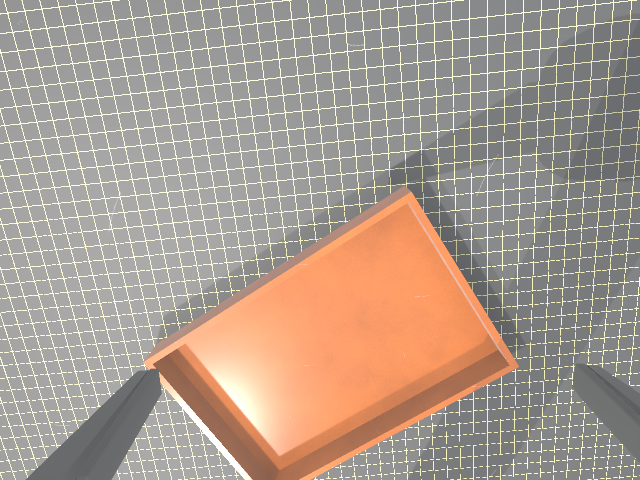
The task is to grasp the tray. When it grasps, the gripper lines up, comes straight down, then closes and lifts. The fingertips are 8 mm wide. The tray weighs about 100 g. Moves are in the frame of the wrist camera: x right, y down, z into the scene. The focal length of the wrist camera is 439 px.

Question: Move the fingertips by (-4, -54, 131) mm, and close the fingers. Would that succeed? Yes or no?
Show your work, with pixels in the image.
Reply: Open fingertips: (238, 208) and (429, 205)
Their height above the table: 9 mm
Way in: clear.
The fingers overlap it by 11 mm from their tips.
They only catch its edge, so the first finger pushes it aside.
Answer: No

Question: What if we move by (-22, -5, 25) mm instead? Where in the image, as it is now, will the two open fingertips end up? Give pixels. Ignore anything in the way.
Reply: (119, 339) and (456, 335)

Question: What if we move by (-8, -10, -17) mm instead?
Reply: (99, 358) and (581, 352)

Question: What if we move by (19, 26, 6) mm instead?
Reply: (237, 469) and (628, 465)

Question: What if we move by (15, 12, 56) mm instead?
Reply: (251, 365) and (527, 361)

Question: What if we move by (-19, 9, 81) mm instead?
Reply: (183, 343) and (422, 340)

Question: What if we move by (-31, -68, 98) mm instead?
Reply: (170, 174) and (390, 170)

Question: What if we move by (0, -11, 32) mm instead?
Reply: (195, 316) and (516, 311)

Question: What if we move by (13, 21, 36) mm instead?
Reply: (237, 407) and (549, 404)
